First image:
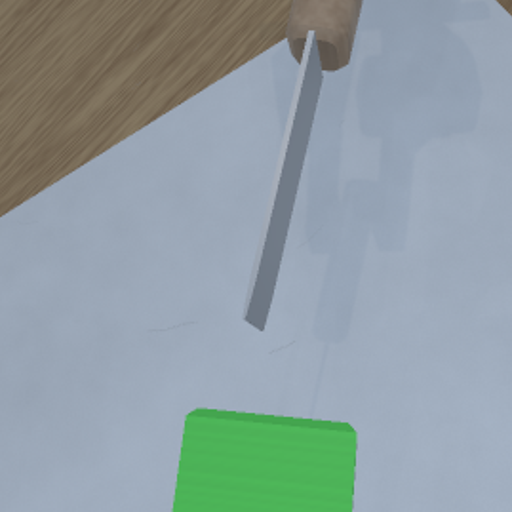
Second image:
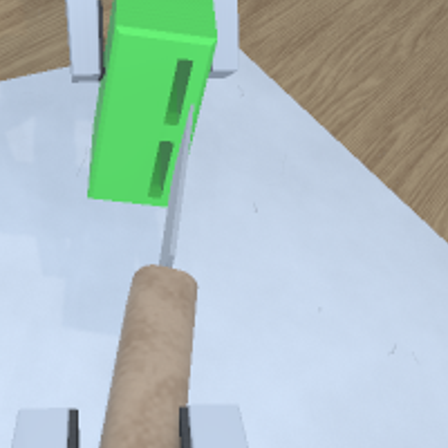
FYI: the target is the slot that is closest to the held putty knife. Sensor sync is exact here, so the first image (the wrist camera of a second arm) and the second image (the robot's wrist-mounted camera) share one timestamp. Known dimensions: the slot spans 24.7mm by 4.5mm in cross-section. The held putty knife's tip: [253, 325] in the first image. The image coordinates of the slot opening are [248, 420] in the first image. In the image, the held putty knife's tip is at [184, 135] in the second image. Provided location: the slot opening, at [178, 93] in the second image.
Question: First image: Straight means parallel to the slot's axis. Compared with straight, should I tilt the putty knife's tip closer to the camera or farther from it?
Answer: Closer to the camera.
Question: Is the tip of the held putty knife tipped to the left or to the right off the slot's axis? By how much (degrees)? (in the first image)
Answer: 7° left
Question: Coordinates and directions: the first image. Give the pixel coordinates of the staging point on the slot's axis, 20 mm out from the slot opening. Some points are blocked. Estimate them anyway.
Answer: [259, 322]
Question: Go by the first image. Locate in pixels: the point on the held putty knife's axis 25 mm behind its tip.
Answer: [280, 210]
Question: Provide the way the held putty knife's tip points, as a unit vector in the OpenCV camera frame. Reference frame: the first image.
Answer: [-0.22, 0.96, -0.19]
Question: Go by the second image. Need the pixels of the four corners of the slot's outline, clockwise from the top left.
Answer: [178, 58], [193, 60], [178, 125], [163, 124]
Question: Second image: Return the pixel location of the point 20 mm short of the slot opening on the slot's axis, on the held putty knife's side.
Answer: [180, 137]
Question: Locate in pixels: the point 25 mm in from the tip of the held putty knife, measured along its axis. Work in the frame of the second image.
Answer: [176, 189]
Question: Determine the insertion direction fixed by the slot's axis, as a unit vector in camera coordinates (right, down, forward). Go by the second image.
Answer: [0.01, -0.60, 0.80]
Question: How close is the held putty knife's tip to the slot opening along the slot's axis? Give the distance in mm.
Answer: 19 mm
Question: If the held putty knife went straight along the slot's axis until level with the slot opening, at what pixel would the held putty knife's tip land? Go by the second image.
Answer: [181, 93]
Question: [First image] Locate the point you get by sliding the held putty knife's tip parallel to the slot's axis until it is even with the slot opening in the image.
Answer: [242, 420]
